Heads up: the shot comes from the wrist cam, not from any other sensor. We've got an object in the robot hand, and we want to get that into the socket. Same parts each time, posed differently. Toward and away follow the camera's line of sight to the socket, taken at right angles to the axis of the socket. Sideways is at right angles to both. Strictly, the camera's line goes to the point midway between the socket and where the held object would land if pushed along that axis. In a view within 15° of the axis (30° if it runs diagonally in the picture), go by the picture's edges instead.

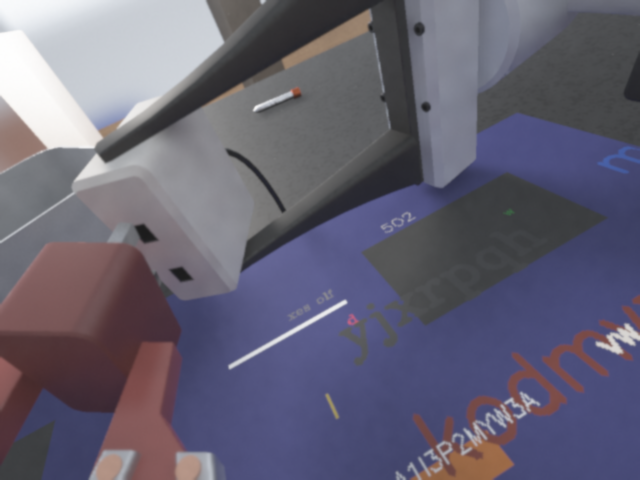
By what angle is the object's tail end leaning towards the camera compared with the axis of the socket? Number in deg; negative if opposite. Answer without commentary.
0
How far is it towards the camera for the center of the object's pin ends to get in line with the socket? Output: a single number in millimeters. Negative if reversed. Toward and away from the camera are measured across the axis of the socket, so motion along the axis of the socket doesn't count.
-4.1
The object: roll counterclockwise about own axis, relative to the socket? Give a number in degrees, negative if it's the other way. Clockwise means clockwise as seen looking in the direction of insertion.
-17
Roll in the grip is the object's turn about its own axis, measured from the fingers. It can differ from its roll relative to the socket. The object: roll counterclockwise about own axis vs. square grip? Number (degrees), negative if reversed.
0
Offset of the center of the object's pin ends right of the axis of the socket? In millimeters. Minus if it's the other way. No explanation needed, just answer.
-6.3
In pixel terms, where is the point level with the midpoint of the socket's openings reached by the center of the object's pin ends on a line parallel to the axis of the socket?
(148, 241)

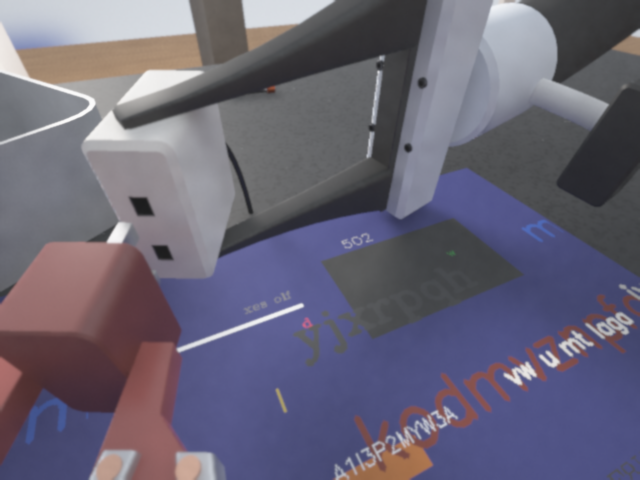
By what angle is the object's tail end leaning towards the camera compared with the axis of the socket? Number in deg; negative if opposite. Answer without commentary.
0
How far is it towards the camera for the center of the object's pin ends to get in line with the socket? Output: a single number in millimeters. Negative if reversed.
0.0
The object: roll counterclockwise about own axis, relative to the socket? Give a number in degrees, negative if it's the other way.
0
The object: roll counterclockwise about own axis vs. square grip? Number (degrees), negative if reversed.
0
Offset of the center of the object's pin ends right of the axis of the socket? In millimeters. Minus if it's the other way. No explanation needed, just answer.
0.0
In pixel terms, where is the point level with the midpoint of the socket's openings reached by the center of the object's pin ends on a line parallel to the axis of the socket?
(153, 231)

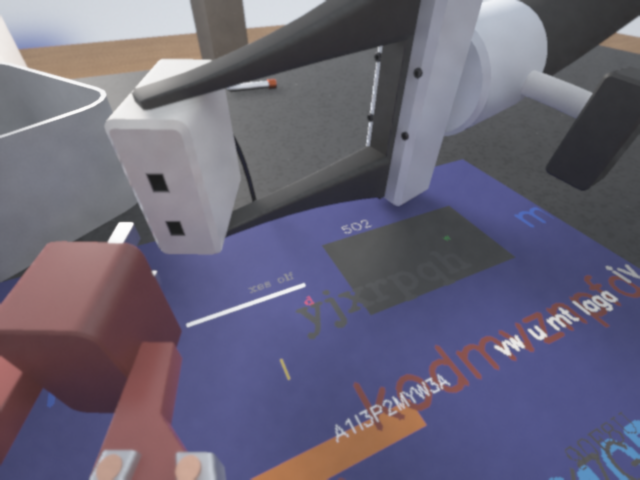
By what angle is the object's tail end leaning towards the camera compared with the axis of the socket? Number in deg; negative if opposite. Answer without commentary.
0
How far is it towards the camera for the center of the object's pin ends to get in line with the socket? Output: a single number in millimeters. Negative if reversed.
0.0
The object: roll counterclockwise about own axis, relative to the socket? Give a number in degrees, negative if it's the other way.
0
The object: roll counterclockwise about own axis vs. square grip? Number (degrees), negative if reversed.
0
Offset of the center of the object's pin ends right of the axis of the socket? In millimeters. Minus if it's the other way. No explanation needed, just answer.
-0.5
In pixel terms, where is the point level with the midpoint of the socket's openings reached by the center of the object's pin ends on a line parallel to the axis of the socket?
(165, 206)

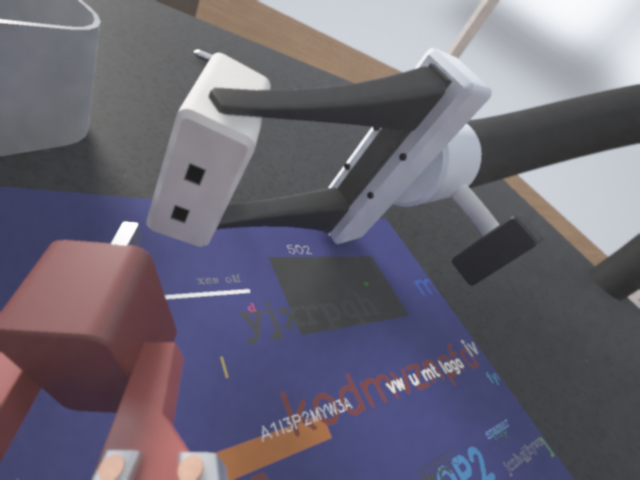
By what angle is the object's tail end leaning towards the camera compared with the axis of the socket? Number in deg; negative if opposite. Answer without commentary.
0
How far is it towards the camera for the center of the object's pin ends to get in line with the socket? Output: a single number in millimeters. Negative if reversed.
3.6
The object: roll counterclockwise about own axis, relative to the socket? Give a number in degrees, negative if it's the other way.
23
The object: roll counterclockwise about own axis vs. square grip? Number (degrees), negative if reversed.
-6
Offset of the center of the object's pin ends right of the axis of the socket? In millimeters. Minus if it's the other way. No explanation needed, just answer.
-5.2
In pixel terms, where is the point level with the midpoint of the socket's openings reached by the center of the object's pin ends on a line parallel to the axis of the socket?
(170, 195)

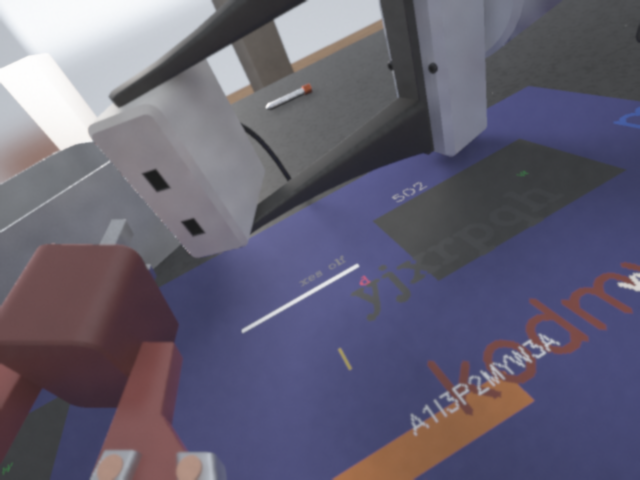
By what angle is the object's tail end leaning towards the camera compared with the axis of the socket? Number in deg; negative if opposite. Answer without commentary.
-4
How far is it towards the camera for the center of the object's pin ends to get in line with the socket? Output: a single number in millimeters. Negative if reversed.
5.3
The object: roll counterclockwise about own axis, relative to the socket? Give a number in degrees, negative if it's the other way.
-22
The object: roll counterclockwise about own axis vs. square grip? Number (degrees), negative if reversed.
-2
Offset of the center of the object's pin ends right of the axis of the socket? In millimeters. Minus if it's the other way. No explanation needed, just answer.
-4.4
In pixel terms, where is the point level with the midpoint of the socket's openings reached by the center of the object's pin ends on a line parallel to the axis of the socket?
(158, 209)

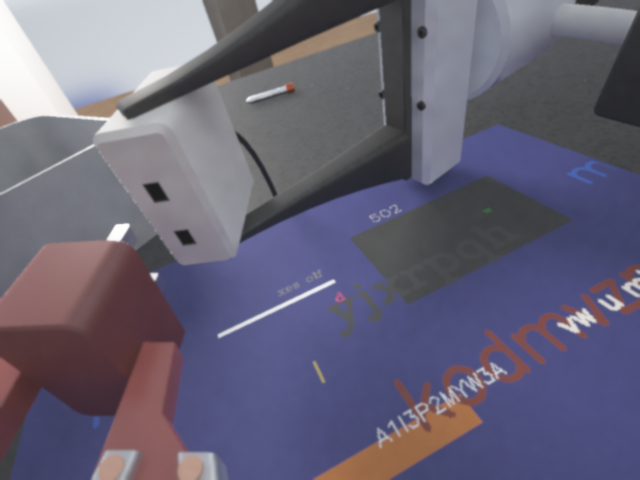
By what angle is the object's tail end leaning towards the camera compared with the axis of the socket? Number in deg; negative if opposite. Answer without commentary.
2
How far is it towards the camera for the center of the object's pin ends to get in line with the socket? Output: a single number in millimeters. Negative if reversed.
2.4
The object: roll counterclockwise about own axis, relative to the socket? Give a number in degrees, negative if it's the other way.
-6
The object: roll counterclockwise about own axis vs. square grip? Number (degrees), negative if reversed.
5
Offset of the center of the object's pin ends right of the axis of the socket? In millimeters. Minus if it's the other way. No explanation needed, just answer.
-2.8
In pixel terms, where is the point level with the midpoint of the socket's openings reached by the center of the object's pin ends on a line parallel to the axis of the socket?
(162, 217)

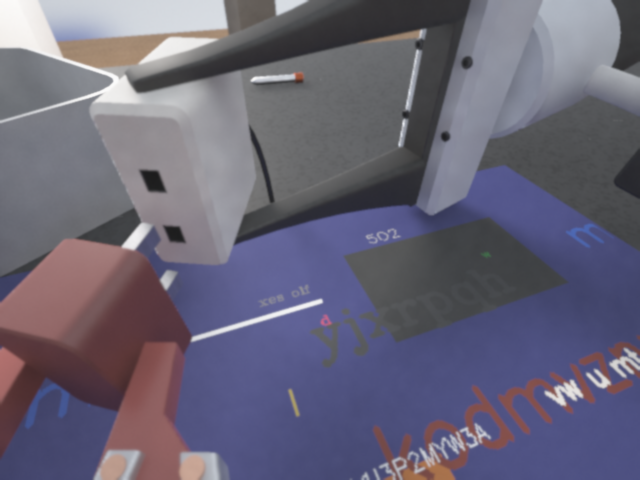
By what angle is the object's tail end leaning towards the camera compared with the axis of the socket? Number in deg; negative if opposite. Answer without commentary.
-5
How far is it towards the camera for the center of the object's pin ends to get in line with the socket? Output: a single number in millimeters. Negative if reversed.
9.0
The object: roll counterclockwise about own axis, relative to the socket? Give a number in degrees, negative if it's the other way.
2
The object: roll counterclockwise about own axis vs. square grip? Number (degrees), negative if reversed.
2
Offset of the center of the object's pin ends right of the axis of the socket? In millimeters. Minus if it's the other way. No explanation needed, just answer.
6.5
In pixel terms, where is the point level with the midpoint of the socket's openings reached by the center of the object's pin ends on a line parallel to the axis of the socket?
(175, 234)

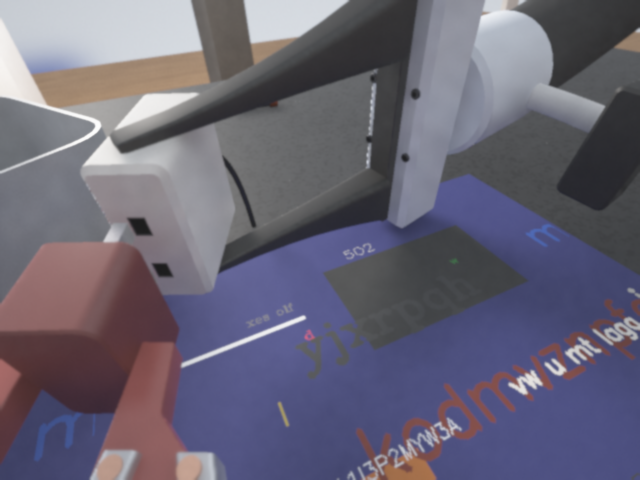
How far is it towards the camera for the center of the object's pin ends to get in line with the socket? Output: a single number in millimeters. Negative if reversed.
-5.6
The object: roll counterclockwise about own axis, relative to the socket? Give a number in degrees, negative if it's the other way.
-2
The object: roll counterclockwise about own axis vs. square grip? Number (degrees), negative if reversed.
0
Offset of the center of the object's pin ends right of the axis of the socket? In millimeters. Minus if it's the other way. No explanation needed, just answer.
-3.4
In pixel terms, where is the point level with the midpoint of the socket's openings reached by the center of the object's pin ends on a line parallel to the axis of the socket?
(146, 236)
